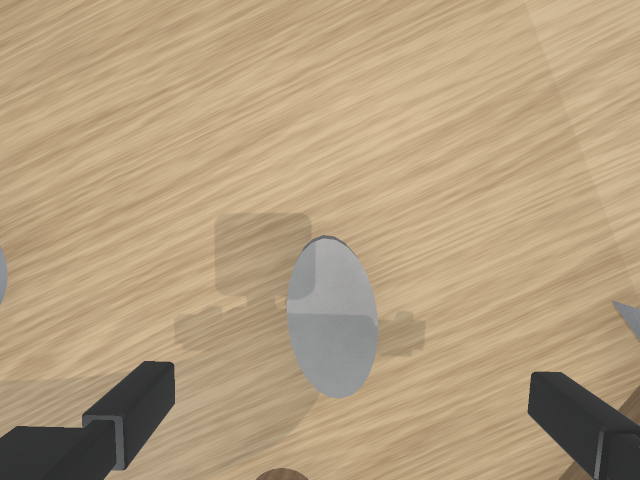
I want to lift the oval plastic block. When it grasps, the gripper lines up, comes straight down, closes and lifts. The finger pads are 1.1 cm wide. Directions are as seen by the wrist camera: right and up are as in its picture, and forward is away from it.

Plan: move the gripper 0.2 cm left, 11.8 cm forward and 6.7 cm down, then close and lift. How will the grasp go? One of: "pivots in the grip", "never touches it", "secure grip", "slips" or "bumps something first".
never touches it

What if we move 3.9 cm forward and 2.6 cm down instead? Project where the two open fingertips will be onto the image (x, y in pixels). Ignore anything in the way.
(217, 404) and (467, 411)

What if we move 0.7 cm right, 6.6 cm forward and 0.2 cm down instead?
(249, 329) and (456, 334)

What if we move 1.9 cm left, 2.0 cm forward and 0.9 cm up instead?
(145, 333) and (436, 341)

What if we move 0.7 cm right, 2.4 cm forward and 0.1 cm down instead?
(223, 358) and (505, 365)

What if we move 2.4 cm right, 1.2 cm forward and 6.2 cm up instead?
(266, 176) and (578, 184)

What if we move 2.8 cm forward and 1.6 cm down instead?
(208, 393) and (480, 400)

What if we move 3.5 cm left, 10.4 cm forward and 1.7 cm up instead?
(193, 280) and (361, 284)
